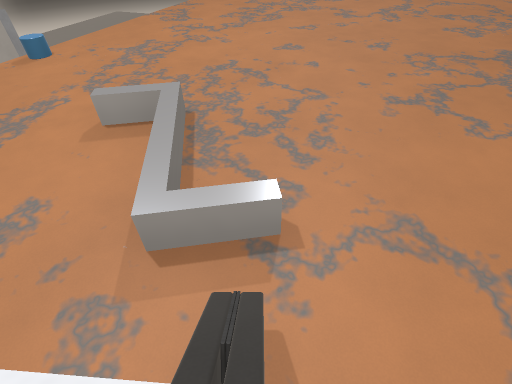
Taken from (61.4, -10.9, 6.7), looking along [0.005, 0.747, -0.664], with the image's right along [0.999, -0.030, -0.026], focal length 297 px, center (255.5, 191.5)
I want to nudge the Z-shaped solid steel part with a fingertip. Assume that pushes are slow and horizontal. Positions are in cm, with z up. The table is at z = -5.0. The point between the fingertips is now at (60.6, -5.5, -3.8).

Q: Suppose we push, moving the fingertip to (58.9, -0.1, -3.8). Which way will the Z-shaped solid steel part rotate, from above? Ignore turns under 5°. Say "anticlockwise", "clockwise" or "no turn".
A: no turn

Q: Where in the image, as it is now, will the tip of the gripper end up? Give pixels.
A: (205, 208)
